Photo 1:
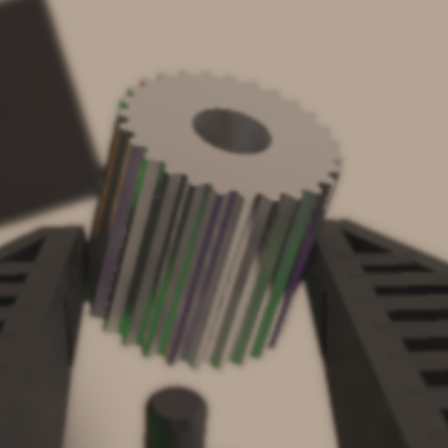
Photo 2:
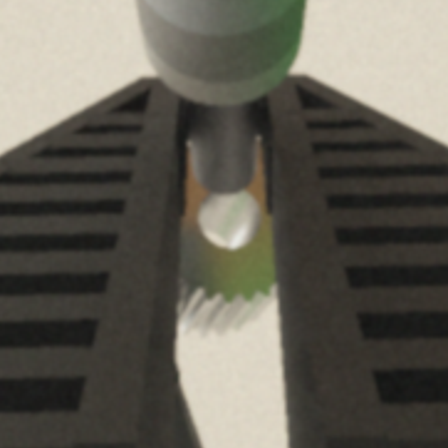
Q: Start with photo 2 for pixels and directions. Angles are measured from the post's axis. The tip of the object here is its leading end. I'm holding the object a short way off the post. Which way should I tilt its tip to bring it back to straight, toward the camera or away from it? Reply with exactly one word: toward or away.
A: toward
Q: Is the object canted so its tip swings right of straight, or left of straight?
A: Right
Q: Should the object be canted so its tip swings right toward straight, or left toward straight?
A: Left
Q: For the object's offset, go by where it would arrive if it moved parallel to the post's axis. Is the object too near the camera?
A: Yes
